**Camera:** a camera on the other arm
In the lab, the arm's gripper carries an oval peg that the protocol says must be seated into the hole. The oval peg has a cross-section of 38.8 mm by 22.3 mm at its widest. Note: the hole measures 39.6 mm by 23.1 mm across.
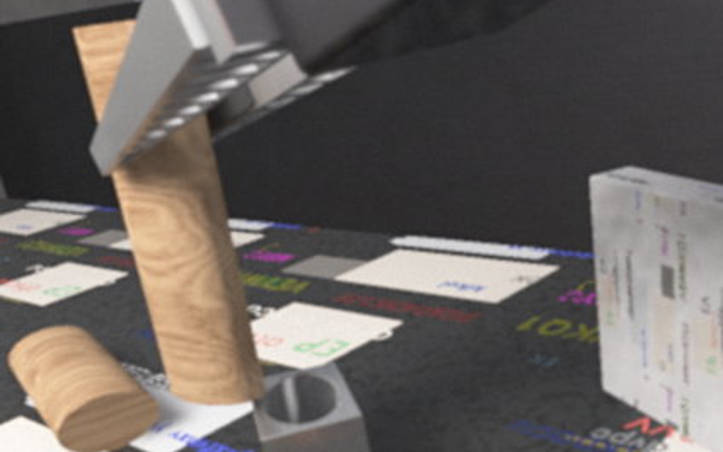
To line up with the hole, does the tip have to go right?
yes
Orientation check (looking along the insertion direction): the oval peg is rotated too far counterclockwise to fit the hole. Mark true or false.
True
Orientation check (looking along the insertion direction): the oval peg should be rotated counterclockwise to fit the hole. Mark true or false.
False
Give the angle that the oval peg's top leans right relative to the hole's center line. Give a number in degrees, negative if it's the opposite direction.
+1
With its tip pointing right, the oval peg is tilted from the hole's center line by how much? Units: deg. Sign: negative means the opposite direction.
-1
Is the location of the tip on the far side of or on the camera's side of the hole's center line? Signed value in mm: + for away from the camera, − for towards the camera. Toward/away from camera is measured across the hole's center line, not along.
+13.1
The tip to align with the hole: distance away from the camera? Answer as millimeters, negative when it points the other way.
-13.1
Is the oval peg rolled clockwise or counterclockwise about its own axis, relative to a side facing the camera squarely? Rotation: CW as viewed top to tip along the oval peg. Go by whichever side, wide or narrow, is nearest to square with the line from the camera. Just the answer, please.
counterclockwise
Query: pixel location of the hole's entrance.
(300,396)
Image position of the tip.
(217,388)
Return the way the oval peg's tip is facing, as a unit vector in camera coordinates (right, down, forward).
[0.12, 0.90, 0.43]
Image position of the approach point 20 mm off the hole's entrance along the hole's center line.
(287,337)
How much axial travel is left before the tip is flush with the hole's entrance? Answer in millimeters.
3.8 mm
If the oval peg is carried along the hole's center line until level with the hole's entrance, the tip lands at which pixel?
(220,399)
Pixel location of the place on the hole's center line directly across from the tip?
(298,385)
